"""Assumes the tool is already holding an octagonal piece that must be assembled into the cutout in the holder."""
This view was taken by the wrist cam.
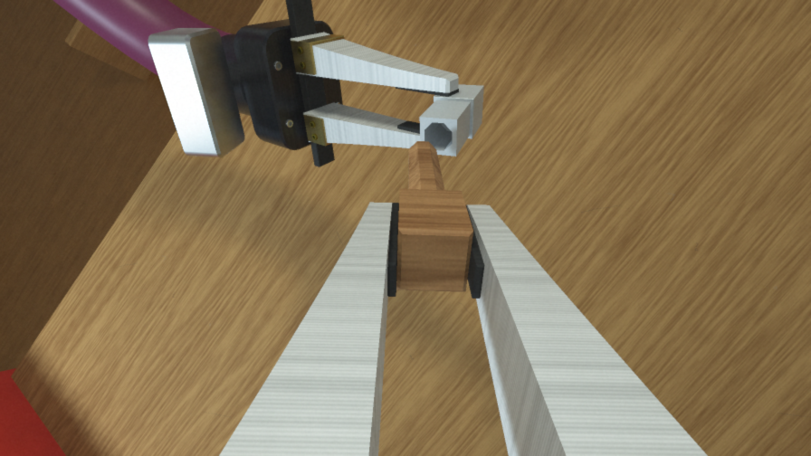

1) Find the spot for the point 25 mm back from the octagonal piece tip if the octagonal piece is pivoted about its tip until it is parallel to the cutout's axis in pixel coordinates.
[401, 180]
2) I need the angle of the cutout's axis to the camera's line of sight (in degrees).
26
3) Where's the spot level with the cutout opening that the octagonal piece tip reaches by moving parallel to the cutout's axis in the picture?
[430, 144]
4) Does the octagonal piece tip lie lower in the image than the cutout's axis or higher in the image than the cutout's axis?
lower
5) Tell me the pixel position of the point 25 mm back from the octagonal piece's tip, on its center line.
[424, 175]
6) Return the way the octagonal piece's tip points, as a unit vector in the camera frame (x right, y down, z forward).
[0.00, -0.46, 0.89]
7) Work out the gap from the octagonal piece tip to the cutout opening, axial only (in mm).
11.6
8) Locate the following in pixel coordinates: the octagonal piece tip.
[422, 154]
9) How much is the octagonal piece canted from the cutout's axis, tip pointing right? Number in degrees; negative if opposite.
-20
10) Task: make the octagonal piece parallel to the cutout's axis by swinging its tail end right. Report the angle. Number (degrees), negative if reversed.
-20
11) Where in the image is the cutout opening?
[438, 136]
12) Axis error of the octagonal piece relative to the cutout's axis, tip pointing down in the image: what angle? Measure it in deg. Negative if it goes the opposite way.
6
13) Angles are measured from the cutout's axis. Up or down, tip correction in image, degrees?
Up 6°
